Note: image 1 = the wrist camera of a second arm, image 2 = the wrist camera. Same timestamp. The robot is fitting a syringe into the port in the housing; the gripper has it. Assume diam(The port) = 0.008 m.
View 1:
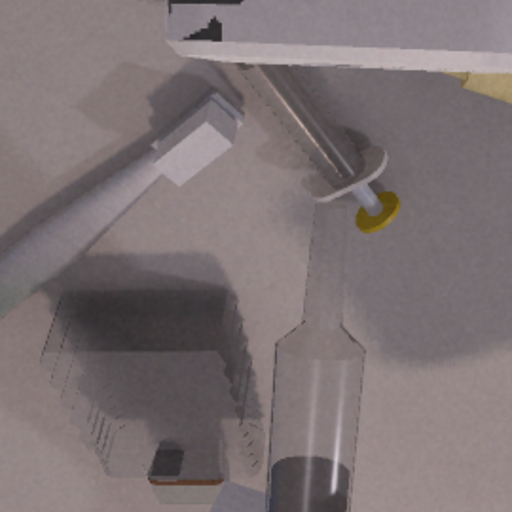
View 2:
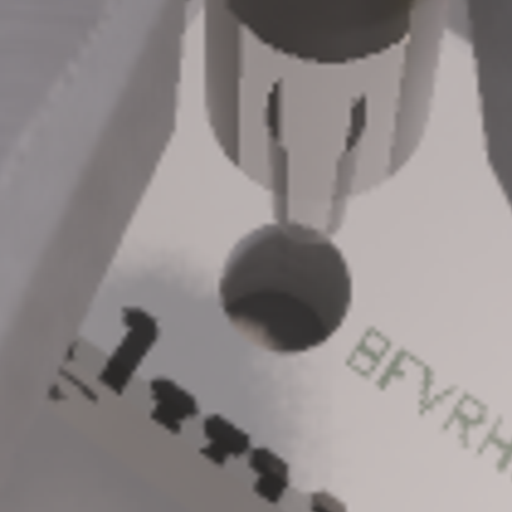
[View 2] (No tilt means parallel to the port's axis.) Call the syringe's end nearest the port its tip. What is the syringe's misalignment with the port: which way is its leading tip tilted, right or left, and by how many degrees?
Right, 3 degrees
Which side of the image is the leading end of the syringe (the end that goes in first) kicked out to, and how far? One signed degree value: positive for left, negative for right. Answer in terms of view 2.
-3°
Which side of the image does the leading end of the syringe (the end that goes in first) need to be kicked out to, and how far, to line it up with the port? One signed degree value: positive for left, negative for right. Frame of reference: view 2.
3°
